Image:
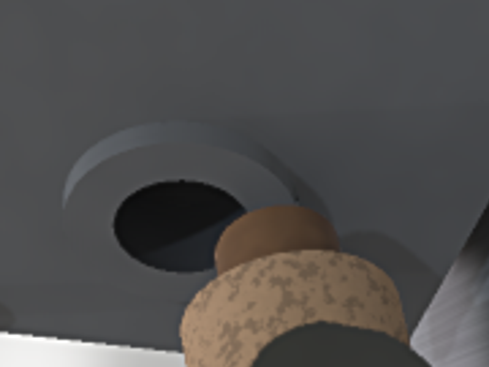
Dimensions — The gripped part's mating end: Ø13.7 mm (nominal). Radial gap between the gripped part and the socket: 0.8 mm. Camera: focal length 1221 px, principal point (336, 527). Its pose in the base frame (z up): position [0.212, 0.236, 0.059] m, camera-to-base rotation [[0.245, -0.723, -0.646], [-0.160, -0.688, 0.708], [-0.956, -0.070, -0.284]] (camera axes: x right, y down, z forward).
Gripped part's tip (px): (276, 245)
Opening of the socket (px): (182, 228)
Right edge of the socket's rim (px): (251, 227)
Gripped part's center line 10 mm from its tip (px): (290, 319)
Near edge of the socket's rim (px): (178, 180)
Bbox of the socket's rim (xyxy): [113, 180, 251, 272]
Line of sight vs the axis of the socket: 49°
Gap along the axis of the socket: 3 mm
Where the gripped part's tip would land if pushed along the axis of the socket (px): (274, 221)
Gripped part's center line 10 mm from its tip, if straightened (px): (280, 319)

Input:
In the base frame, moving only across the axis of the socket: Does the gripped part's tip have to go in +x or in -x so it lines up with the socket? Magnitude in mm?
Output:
3 mm -x

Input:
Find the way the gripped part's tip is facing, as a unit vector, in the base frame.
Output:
[0.32, 0.94, 0.11]

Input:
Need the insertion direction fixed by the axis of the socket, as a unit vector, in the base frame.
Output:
[0.33, 0.94, 0.00]

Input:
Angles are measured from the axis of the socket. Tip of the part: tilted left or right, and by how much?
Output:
Left by 6°

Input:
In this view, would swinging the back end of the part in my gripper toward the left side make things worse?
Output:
No

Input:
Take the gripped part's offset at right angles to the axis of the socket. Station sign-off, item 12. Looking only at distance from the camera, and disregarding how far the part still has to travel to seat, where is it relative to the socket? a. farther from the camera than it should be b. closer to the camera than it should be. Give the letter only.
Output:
b
